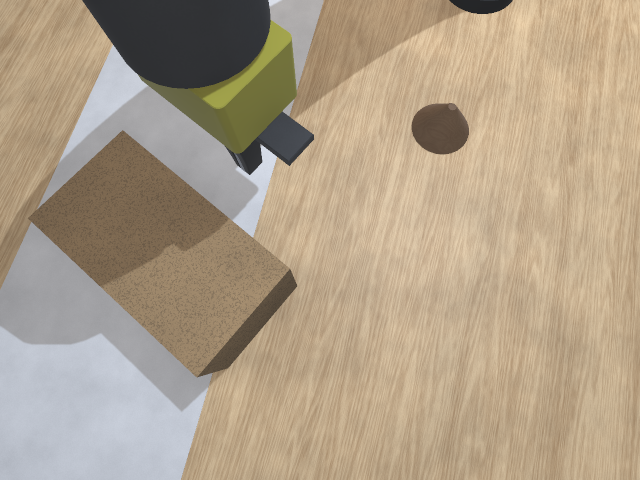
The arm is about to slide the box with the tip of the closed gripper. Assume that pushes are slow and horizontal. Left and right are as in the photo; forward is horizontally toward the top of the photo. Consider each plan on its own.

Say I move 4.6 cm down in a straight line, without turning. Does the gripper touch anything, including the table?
No.

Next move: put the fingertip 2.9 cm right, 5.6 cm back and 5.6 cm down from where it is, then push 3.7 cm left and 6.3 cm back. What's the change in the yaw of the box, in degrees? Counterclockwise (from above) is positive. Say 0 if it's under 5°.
-31

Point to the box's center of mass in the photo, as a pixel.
(178, 256)

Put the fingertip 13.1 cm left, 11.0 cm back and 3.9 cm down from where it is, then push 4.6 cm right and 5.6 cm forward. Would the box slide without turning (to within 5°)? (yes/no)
no

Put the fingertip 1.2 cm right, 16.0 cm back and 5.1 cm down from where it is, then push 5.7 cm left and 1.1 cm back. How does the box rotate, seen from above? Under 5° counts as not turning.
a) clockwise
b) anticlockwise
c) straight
a

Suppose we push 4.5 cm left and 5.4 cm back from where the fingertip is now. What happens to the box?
It slides along with almost no turn.

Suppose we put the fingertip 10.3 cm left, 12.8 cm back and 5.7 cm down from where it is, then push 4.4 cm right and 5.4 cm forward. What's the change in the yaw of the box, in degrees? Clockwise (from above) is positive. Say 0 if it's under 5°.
0

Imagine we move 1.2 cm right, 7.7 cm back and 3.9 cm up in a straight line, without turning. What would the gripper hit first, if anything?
Nothing

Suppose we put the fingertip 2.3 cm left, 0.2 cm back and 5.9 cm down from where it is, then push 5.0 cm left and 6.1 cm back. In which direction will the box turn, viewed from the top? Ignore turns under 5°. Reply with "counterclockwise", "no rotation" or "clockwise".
counterclockwise

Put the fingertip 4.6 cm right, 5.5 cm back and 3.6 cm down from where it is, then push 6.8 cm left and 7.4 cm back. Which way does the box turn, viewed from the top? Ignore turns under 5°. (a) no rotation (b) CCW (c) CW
c
